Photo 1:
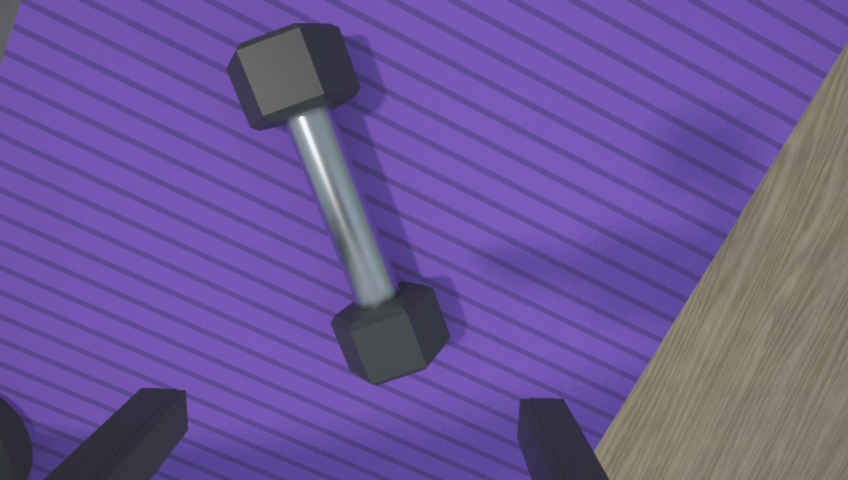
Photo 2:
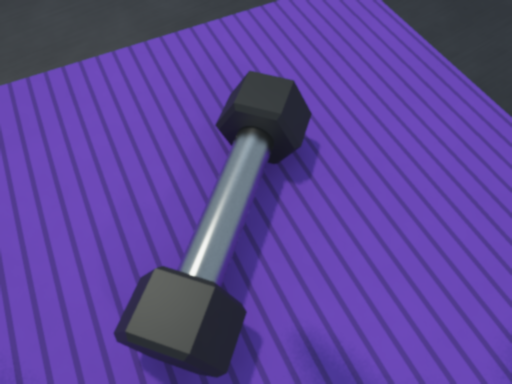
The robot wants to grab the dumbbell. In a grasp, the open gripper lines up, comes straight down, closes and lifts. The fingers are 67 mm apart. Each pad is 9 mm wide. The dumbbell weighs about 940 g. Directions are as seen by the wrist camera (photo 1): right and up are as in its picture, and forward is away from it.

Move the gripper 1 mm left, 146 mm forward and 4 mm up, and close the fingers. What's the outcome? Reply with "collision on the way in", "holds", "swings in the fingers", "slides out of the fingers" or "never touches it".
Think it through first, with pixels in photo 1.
Open fingertips: (322, 302) and (460, 306)
Their height above the table: 42 mm
Way in: clear.
The fingers overlap it by 8 mm from their tips.
They meet a corner or a slope.
That's too steep for friction to hold.
Answer: slides out of the fingers

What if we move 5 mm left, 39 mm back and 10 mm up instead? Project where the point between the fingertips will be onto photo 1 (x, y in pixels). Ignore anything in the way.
(272, 439)

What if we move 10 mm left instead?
(305, 413)
